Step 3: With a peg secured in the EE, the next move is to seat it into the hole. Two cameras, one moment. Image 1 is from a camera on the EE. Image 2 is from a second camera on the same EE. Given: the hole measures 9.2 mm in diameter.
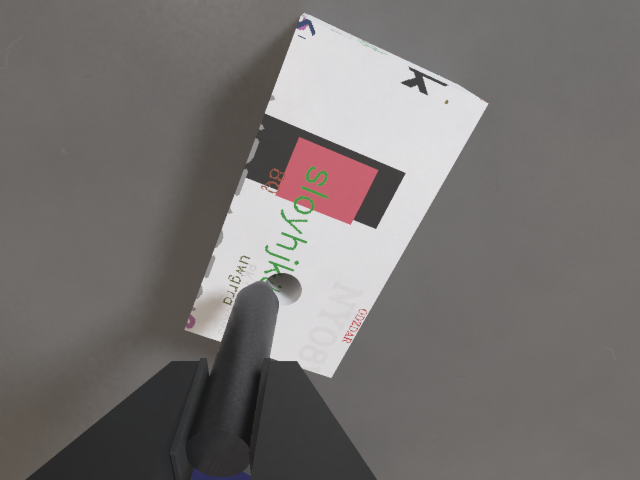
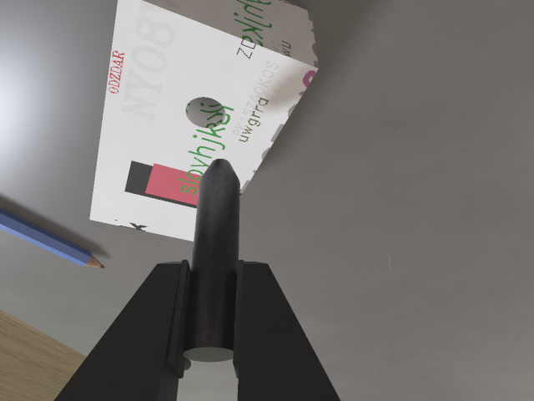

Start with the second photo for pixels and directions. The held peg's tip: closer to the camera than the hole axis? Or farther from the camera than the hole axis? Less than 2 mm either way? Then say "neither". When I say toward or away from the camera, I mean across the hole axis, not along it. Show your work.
The second photo: leading end at (221, 165), hole at (205, 113)
The first photo: leading end at (260, 289), hole at (282, 289)
Let g be the gap along the axis, d the offset away from the second photo's camera, and s the offset to the right in the second photo
s ≈ 4.8 mm
In the second photo it looks 10.9 mm out along the axis: 0.66 g + 0.75 d - 0.03 s = 10.9
In the first photo it looks 0.6 mm out along the axis: 0.55 g - 0.84 d - 0.04 s = 0.6
Solving: g = 10.2 mm, d = 5.7 mm
=> farther

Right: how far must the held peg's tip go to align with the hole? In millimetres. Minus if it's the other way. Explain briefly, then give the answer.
Leading end at (221, 165), hole at (205, 113)
Gap along the axis ≈ 10.2 mm
Pushed straight in, it lands at (223, 134)
Its miss has a component of 20.5 px right
Scale that way ≈ 4.26 px/mm
Offset = 20.5 / 4.26 = 4.8 mm
=> -4.8

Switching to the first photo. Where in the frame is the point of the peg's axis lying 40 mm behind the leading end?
(221, 443)

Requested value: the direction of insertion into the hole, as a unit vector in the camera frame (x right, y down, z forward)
[0.00, -0.45, 0.89]

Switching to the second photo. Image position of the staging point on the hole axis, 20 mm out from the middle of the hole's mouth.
(196, 179)

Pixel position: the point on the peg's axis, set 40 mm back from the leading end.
(210, 343)

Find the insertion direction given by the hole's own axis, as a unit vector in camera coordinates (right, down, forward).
[0.00, -0.80, 0.61]

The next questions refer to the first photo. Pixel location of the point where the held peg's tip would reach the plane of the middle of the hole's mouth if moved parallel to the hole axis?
(265, 265)

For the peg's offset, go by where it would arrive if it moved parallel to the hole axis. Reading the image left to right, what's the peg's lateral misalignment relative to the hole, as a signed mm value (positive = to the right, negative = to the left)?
-4.8 mm

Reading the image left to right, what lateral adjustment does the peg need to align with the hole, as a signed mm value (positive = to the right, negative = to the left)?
+4.8 mm
